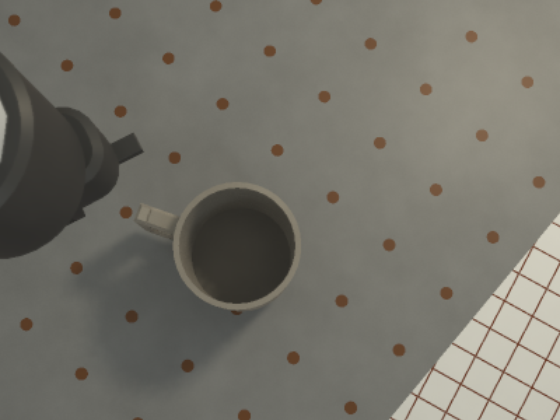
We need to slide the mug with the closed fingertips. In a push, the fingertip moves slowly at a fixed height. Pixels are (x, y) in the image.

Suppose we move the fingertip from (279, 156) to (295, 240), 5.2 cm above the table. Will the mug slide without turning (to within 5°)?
No.
